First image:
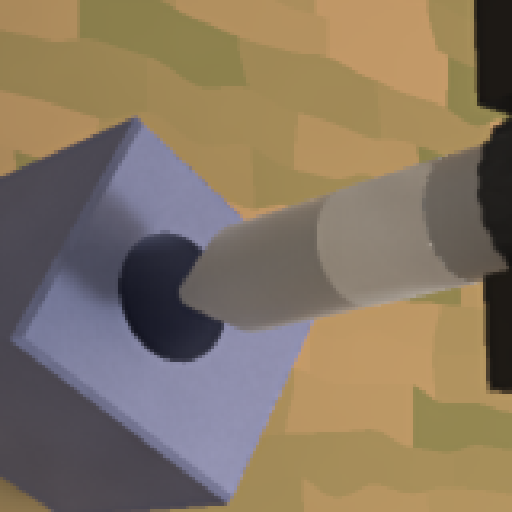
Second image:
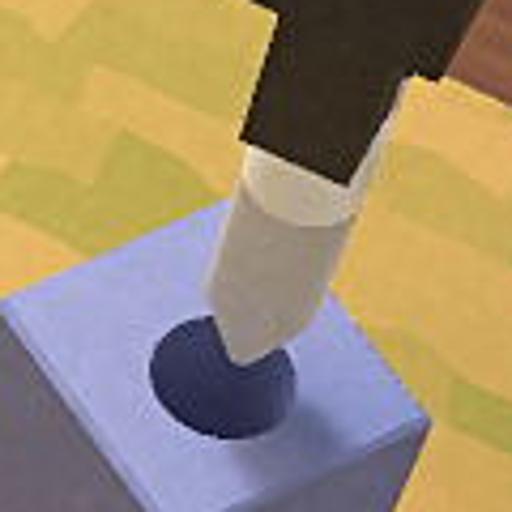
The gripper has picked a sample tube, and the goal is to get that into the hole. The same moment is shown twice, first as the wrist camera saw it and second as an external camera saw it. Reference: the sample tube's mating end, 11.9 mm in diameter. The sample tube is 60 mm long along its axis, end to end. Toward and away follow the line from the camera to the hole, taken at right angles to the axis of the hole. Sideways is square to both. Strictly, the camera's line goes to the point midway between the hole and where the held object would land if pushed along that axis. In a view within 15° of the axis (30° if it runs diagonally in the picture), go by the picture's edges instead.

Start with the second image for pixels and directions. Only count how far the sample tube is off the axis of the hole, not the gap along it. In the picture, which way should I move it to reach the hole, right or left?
left
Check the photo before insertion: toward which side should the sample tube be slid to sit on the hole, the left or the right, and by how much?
The left, 1.0 mm
